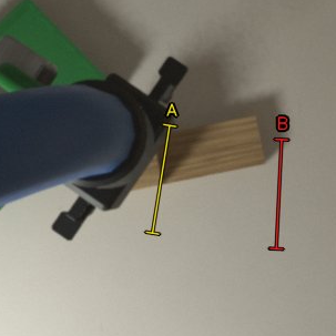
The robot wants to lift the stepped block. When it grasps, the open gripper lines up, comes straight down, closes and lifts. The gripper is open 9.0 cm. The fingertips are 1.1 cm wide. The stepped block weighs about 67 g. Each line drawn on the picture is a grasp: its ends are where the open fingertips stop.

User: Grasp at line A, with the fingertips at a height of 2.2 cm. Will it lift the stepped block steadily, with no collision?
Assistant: No.
